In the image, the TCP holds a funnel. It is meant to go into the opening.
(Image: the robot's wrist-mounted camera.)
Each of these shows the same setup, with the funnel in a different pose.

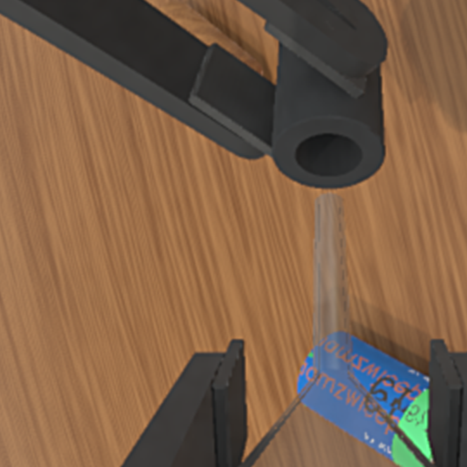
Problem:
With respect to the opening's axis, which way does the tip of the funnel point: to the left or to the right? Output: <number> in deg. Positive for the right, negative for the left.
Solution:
-1

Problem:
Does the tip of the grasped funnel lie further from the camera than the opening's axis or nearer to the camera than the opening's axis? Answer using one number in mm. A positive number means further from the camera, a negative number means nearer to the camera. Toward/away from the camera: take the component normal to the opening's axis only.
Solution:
2

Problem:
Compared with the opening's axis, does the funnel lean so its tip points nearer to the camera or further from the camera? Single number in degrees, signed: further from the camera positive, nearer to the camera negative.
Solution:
0
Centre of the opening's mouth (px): (328, 155)
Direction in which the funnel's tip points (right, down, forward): [-0.02, -0.86, 0.51]
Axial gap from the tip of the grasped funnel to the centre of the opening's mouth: 10 mm

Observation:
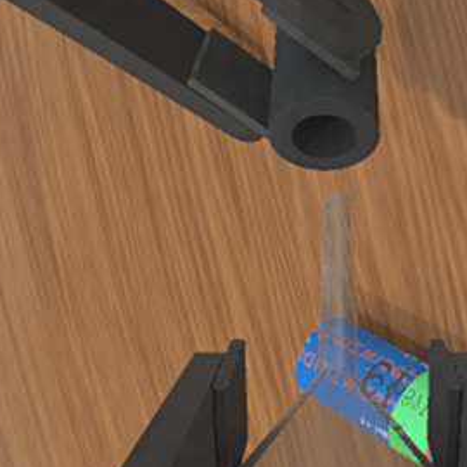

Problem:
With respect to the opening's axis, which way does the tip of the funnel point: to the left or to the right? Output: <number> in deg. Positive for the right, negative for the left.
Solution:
0

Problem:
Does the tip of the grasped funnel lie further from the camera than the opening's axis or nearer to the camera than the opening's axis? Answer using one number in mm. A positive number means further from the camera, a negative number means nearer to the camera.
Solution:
1

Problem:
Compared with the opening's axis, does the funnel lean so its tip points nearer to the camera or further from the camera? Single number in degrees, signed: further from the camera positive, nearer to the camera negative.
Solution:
0
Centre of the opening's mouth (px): (324, 137)
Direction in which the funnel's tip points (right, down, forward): [0.00, -0.86, 0.51]
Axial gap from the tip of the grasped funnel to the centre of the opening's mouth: 14 mm

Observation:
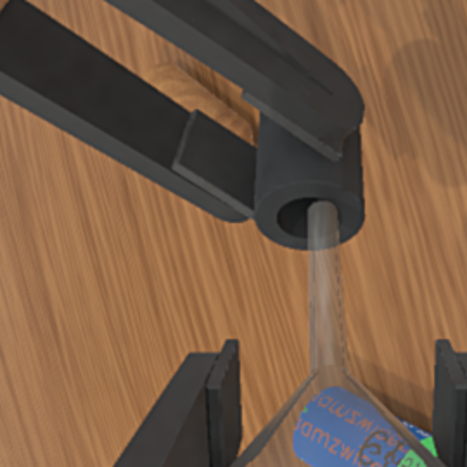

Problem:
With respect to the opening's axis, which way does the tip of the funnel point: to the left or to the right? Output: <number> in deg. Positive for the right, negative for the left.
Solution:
-1

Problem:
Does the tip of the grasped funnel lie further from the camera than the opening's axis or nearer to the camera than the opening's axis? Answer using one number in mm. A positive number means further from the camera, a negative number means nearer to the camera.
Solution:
-5

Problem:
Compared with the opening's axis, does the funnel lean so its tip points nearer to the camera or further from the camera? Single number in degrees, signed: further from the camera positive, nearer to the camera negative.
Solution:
2
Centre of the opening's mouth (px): (309, 218)
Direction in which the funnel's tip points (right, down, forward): [-0.04, -0.81, 0.58]
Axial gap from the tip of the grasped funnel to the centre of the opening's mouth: 2 mm

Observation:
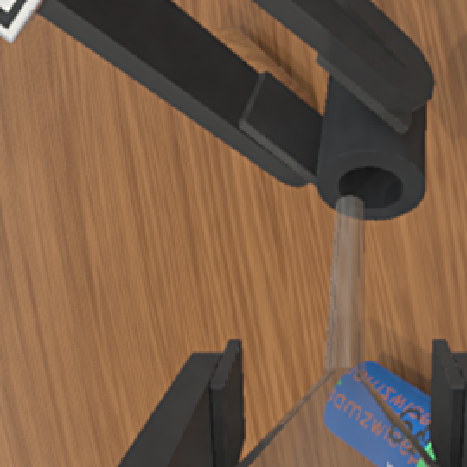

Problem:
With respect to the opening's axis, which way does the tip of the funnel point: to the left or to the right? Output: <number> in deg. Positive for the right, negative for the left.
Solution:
-2

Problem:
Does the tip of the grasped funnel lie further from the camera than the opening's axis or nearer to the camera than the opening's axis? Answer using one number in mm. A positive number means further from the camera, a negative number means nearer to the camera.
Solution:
-4

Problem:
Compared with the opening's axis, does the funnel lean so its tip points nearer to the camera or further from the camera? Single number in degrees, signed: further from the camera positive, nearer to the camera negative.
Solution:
0
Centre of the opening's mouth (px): (370, 188)
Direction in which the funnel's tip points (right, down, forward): [0.04, -0.84, 0.54]
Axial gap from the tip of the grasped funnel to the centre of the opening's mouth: 8 mm

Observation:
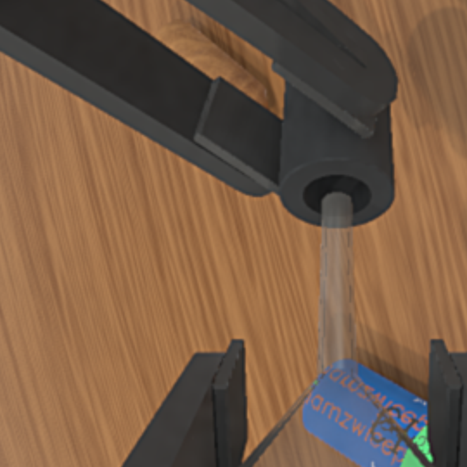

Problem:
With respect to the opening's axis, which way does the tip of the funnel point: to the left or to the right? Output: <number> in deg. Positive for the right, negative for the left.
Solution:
0

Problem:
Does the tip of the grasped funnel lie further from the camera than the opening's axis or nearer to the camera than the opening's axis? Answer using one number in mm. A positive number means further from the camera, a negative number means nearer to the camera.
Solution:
0

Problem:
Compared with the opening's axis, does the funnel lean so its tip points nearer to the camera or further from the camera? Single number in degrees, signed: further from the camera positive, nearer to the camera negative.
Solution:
0
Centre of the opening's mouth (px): (337, 196)
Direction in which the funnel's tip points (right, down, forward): [0.00, -0.86, 0.51]
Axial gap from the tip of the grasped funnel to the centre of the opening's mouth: 1 mm

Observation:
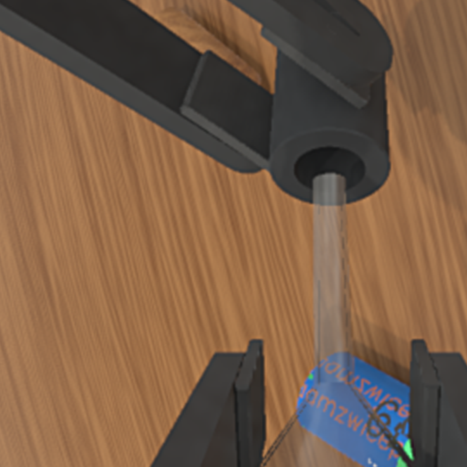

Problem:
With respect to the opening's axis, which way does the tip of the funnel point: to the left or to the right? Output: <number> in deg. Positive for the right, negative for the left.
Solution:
-1

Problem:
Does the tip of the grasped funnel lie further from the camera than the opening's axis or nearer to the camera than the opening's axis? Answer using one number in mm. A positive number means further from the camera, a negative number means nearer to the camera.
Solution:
-2

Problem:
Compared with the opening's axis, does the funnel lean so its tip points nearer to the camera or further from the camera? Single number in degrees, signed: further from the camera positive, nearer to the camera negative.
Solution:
-17
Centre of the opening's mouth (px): (329, 170)
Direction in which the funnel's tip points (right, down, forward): [-0.02, -0.97, 0.25]
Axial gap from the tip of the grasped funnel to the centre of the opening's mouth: 4 mm

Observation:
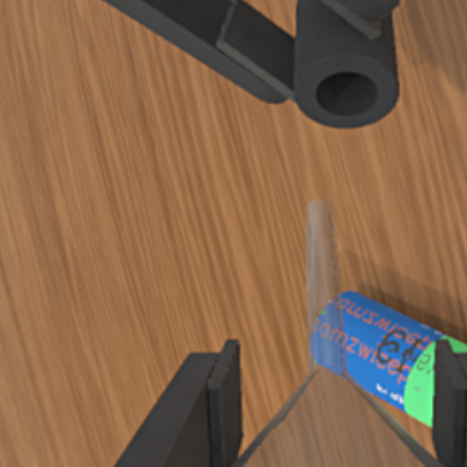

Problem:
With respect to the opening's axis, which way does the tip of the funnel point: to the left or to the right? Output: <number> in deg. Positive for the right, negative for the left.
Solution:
-2

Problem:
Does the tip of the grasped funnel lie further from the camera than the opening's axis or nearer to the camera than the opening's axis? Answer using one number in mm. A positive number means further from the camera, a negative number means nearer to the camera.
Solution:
4

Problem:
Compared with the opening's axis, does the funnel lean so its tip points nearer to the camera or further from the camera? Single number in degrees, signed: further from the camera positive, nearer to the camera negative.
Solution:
3
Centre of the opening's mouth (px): (346, 94)
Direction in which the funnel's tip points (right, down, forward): [-0.05, -0.82, 0.57]
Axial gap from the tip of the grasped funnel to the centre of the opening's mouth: 27 mm

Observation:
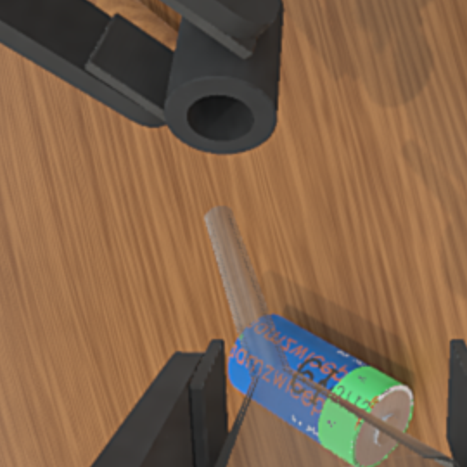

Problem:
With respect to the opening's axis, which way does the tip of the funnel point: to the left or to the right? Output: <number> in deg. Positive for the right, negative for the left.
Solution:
-18

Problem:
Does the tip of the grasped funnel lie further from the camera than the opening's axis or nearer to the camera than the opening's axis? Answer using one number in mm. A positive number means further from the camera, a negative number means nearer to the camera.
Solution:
10

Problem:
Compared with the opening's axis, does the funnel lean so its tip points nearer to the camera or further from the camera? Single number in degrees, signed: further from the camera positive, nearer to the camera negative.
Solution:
6
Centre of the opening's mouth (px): (220, 118)
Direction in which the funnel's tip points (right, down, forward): [-0.32, -0.79, 0.53]
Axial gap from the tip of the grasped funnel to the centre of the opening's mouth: 16 mm
